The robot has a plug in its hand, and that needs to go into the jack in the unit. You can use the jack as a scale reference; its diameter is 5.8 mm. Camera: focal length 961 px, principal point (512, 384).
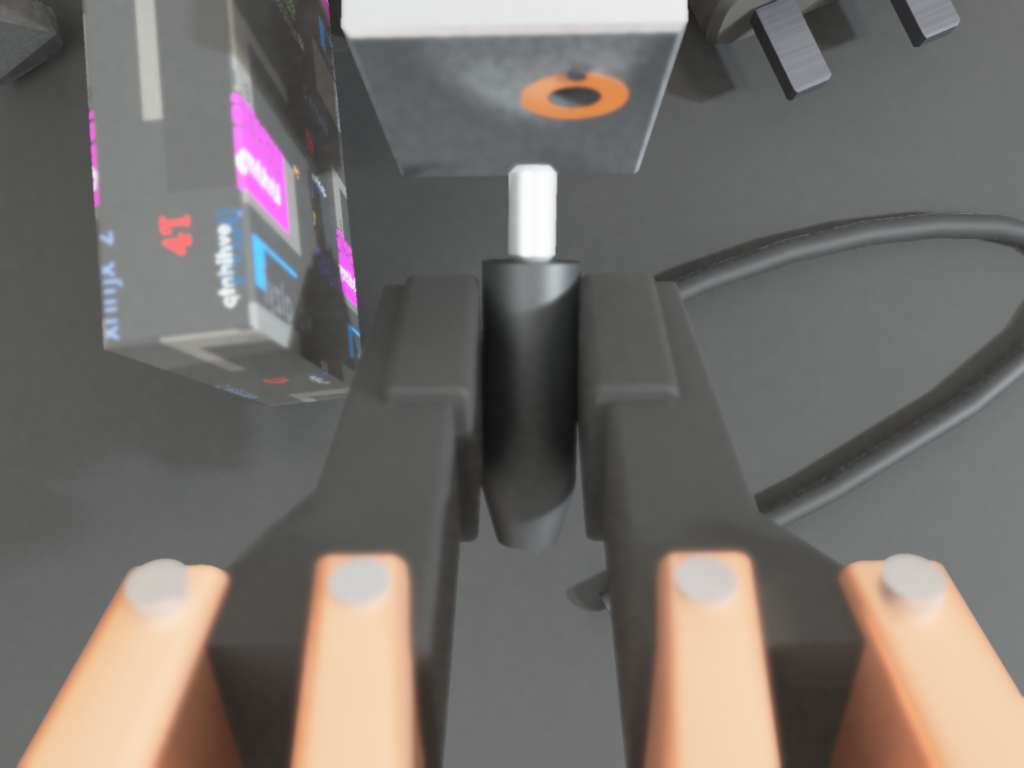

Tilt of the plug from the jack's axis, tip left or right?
Right

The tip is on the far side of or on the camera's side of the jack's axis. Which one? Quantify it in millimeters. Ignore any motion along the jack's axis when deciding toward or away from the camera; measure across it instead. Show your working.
Tip at (533, 165), jack at (574, 97)
Gap along the axis ≈ 3.7 mm
Pushed straight in, it lands at (532, 135)
Its miss has a component of 36.8 px away from the camera
Scale that way ≈ 3.53 px/mm
Offset = 36.8 / 3.53 = 10.4 mm
Answer: 10.4 mm to the far side

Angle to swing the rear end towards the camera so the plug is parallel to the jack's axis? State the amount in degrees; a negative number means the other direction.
17

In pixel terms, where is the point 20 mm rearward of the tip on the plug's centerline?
(530, 337)

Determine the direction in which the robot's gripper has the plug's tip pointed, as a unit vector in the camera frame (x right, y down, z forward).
[0.01, -0.98, -0.18]
